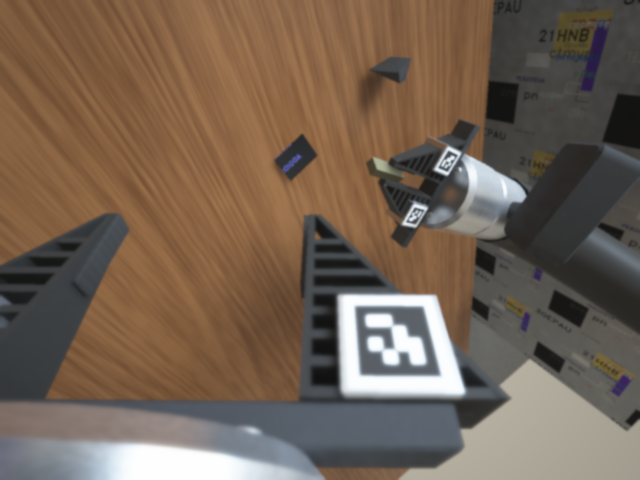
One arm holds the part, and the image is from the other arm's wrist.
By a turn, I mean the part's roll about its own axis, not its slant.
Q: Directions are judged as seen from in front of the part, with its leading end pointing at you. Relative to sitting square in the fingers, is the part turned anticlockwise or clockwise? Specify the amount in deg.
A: clockwise, 30.3 degrees

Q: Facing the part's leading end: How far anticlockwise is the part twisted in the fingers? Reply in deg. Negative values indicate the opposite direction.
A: -30.3

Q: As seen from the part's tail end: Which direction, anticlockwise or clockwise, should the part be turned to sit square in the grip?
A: clockwise

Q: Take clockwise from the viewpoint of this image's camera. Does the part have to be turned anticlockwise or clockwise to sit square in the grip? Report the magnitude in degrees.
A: anticlockwise, 30.3 degrees
